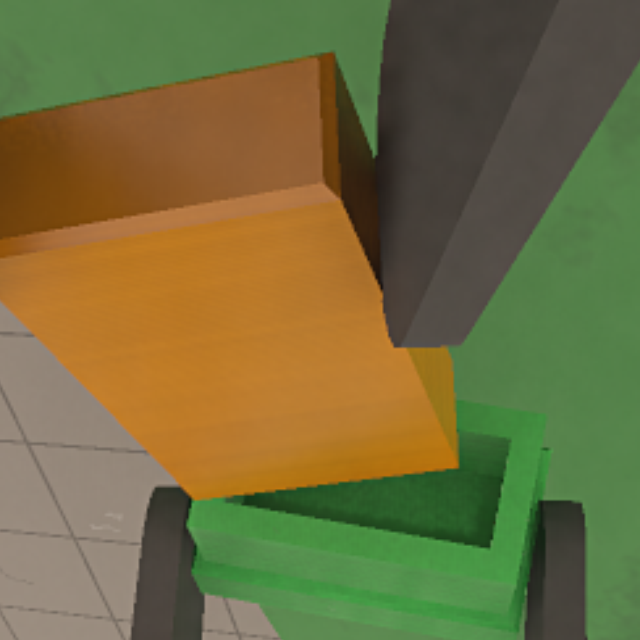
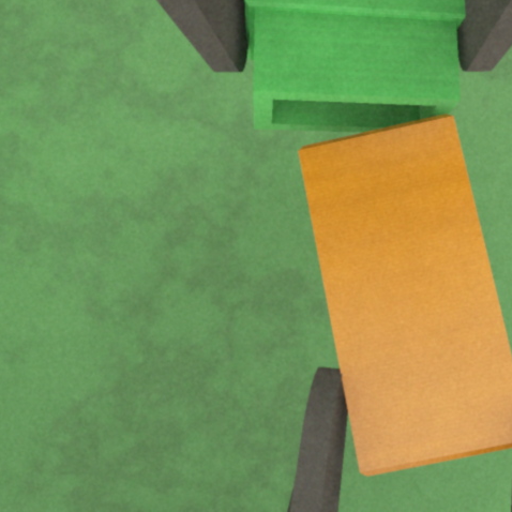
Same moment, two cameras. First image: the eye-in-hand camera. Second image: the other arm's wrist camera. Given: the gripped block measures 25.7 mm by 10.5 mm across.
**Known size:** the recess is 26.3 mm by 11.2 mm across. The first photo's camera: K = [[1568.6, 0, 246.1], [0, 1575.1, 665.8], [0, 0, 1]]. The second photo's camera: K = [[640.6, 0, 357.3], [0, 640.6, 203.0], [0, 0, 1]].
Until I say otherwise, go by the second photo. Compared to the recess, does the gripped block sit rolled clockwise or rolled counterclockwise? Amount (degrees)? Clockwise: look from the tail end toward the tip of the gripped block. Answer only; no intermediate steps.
Counterclockwise, 14 deg
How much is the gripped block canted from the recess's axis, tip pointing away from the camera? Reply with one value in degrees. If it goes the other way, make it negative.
-2
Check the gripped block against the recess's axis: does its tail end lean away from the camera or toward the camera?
Away
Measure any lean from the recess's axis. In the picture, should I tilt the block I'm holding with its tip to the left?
No
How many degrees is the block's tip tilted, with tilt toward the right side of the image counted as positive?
-10°
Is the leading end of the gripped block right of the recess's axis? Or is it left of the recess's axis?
Right
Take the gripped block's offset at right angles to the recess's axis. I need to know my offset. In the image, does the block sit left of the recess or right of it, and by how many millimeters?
Right of it, 4.1 mm
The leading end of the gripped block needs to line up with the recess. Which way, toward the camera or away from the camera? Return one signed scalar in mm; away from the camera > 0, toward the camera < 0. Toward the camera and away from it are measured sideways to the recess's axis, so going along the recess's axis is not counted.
-2.4
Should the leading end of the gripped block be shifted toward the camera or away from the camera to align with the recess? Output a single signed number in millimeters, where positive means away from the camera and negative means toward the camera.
-2.4
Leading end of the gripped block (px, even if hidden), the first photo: (324, 435)
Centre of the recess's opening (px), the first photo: (366, 470)
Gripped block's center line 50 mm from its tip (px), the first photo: (151, 168)
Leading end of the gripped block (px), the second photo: (376, 137)
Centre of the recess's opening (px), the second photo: (351, 115)
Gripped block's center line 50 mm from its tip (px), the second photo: (442, 441)
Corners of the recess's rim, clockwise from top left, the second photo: (272, 99), (436, 105), (420, 128), (271, 123)
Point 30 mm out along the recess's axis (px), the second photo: (354, 295)
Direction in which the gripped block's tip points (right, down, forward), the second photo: [-0.20, -0.96, 0.19]
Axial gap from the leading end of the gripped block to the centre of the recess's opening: 3.2 mm
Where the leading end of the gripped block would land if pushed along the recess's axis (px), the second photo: (375, 119)
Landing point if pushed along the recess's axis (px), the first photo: (325, 446)
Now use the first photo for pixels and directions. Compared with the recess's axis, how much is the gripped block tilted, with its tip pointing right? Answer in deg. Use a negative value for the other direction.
10
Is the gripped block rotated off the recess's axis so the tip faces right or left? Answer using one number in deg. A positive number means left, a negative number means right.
-10
